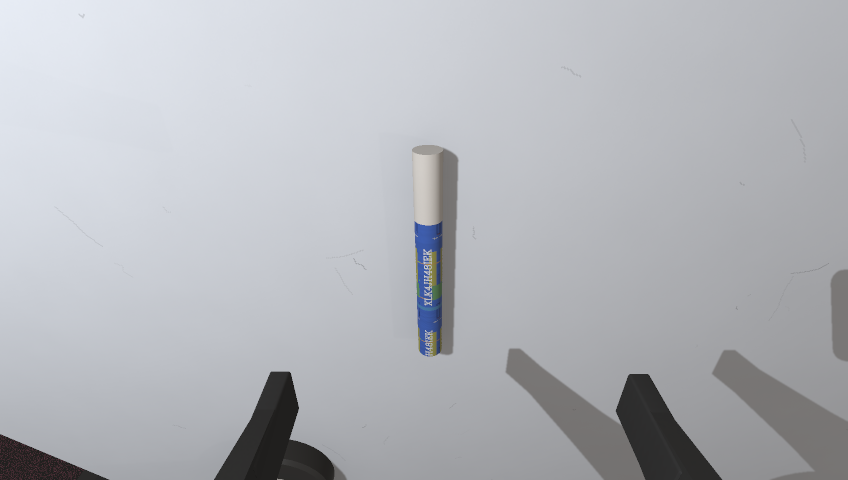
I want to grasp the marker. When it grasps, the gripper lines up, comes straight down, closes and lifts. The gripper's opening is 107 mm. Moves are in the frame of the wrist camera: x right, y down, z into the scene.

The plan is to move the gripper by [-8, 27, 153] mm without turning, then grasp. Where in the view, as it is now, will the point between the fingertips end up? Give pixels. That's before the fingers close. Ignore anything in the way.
[428, 350]

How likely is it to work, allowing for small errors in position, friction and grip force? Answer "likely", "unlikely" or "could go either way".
likely

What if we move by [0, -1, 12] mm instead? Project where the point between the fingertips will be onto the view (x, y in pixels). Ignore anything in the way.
[455, 376]

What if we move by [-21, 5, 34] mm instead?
[399, 373]
